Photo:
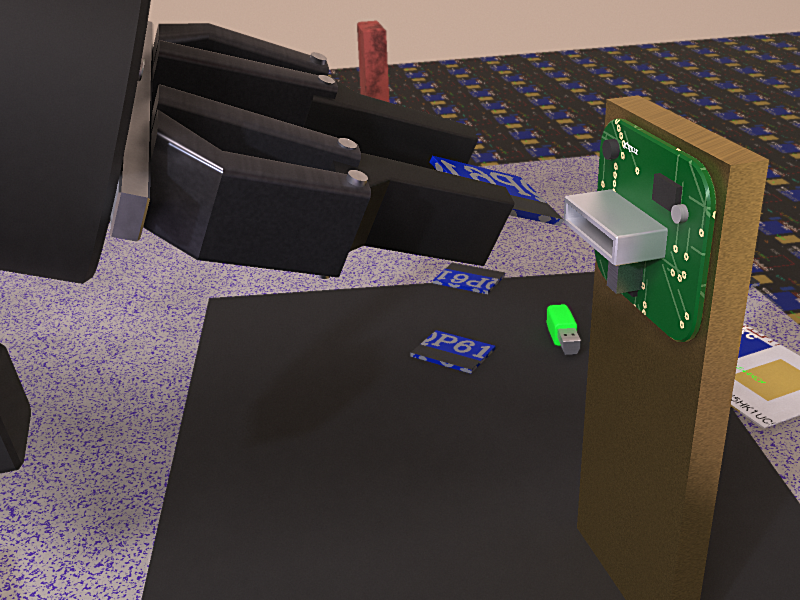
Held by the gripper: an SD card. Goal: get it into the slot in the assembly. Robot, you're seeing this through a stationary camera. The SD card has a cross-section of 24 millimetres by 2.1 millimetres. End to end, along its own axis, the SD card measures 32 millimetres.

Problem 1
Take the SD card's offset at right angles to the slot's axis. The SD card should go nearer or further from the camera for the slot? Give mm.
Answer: Nearer, 23.8 mm.
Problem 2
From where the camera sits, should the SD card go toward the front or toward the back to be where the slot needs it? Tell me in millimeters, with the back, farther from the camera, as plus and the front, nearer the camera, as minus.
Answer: -23.8 mm
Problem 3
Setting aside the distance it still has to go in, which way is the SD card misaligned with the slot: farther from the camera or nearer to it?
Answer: Farther
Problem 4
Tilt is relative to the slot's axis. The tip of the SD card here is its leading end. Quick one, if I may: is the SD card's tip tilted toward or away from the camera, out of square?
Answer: Away
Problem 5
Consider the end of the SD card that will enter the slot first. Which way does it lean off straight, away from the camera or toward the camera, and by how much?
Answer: Away from the camera, 20°
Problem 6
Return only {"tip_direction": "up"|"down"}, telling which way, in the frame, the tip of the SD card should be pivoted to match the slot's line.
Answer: {"tip_direction": "up"}
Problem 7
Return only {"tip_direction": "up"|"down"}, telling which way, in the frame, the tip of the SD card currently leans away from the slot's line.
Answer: {"tip_direction": "down"}
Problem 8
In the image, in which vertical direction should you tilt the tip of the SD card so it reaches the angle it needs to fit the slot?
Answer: Up
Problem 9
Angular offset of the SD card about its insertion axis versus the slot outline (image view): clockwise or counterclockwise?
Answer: clockwise
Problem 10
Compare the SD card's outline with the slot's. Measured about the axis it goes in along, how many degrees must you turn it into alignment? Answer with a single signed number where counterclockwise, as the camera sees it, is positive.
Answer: +10 degrees
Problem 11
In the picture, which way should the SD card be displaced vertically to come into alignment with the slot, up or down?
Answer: Down
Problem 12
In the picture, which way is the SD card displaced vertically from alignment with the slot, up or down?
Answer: Up
